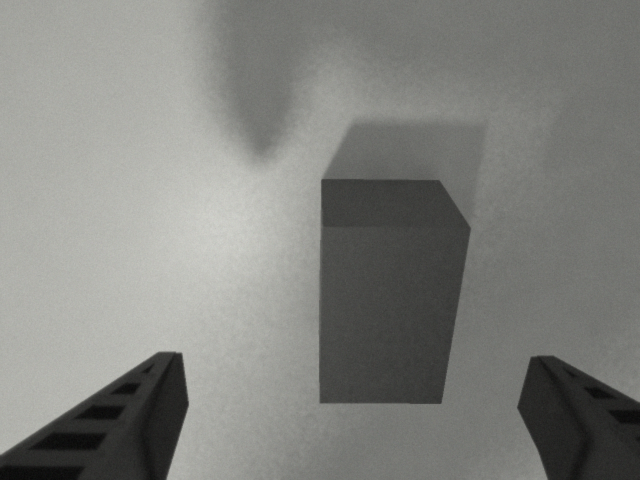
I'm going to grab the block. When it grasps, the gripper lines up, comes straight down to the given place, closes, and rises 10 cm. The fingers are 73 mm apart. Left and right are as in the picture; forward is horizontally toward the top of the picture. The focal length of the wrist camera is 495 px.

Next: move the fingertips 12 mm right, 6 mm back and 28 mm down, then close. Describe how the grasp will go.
The fingers miss it, and close on air.

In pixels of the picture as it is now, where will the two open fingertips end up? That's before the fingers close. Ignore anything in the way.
(257, 324) and (524, 327)
